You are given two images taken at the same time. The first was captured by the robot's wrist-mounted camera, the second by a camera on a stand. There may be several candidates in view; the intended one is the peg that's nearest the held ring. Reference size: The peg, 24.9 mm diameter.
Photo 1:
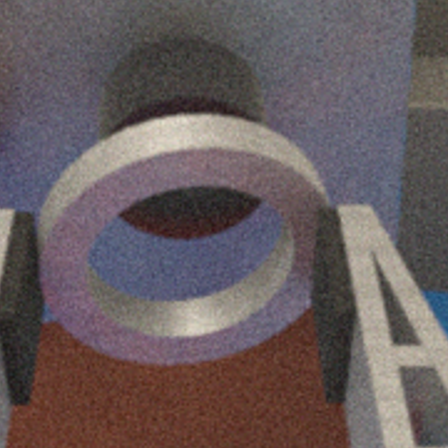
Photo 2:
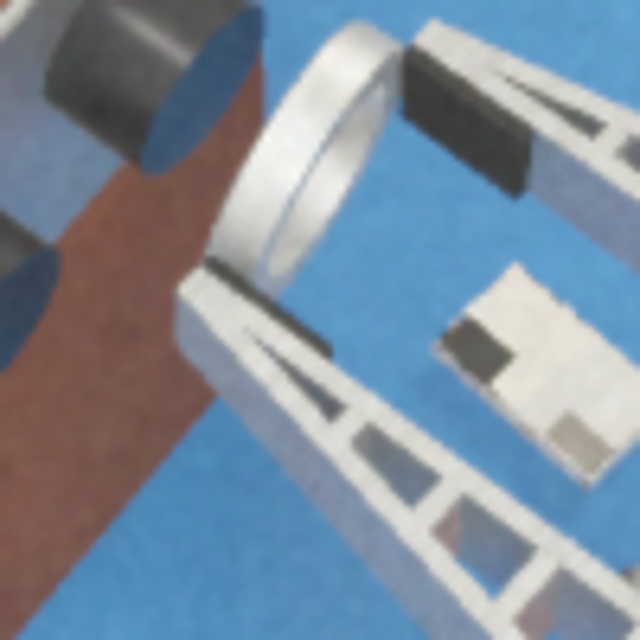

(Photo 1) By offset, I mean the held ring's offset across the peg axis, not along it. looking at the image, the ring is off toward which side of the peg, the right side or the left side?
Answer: the left side
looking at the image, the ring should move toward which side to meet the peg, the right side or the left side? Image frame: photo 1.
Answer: the right side
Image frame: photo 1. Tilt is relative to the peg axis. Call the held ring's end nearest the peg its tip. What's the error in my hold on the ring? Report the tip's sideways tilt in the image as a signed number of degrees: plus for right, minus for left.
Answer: -6°
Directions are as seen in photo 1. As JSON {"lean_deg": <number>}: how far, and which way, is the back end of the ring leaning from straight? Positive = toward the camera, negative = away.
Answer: {"lean_deg": -3}
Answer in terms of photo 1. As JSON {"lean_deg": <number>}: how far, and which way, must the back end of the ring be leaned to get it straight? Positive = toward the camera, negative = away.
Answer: {"lean_deg": 3}
